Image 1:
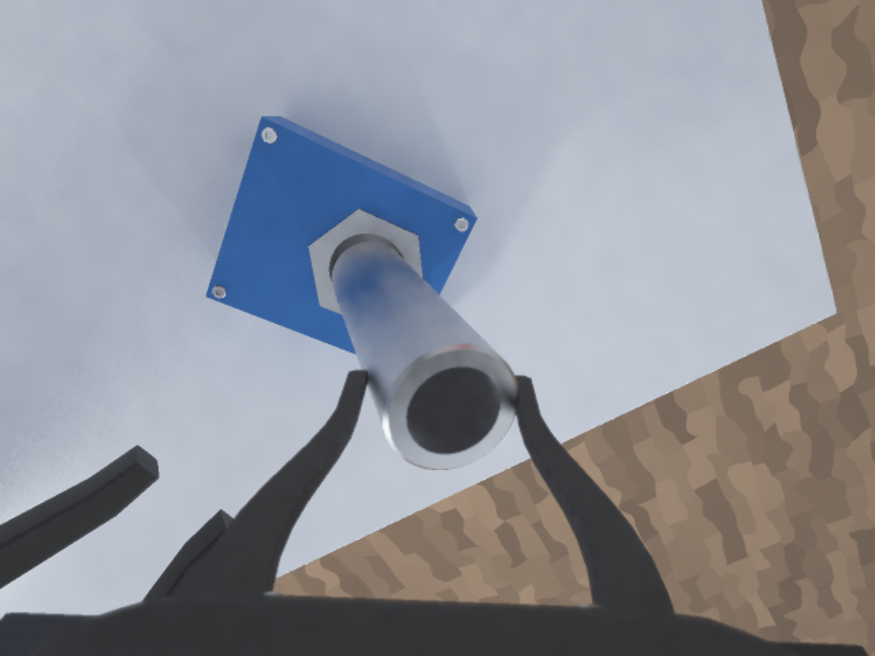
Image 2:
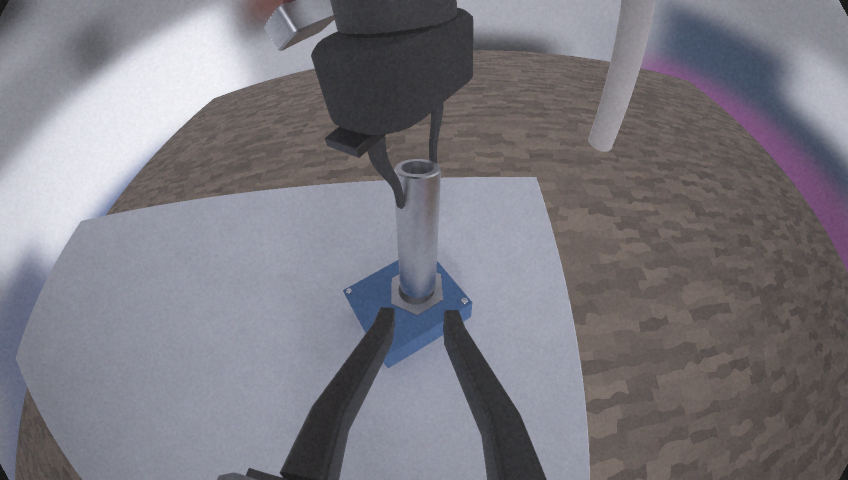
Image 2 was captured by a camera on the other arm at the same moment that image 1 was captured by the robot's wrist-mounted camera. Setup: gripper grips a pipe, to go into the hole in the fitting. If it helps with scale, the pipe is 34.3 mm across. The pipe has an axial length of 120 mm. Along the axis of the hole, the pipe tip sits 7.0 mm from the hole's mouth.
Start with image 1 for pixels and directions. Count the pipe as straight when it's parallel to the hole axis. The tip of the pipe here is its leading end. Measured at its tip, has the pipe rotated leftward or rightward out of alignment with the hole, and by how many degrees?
Leftward, 13°
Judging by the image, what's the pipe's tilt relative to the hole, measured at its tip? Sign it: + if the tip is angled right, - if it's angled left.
-13°
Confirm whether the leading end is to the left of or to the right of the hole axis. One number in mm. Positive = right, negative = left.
+2
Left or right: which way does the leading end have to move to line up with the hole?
Left
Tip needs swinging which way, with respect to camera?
Toward the camera.
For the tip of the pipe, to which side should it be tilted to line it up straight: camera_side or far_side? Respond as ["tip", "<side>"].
["tip", "camera_side"]
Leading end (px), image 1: (370, 279)
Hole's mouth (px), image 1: (367, 271)
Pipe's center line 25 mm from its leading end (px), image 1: (380, 295)
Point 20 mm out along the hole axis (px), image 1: (364, 285)
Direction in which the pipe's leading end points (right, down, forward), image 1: [-0.29, -0.35, 0.89]
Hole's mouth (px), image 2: (416, 288)
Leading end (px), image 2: (417, 284)
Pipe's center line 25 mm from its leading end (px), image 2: (417, 265)
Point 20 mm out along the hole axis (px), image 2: (414, 277)
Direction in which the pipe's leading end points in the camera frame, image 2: [-0.01, 0.79, 0.61]
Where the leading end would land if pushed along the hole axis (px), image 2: (418, 288)
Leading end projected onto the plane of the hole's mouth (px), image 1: (371, 274)
